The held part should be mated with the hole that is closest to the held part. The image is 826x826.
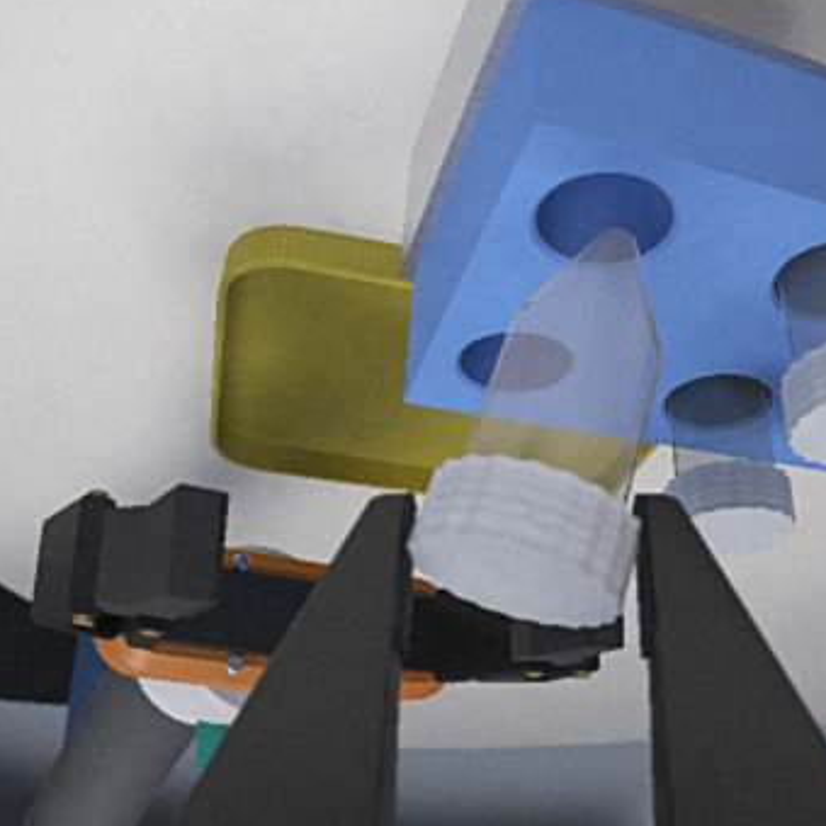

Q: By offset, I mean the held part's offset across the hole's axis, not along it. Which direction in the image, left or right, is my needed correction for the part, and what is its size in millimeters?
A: Left, 2.1 mm
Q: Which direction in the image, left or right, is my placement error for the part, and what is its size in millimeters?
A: Right, 2.1 mm
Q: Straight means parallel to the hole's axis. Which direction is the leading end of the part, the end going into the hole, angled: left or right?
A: right
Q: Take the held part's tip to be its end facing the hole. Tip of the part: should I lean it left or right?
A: Left.
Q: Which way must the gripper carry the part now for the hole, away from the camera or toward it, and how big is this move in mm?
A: Away from the camera, 11.7 mm.
